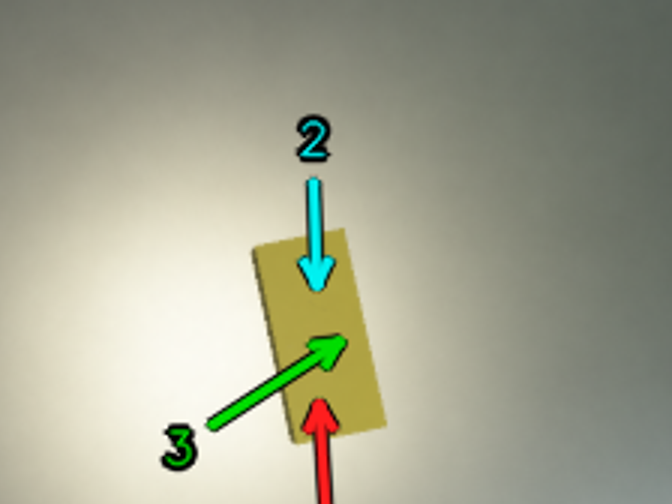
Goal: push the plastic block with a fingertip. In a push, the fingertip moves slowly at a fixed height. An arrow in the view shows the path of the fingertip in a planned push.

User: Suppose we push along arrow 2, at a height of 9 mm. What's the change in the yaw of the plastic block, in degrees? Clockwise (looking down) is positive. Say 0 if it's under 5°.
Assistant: 0
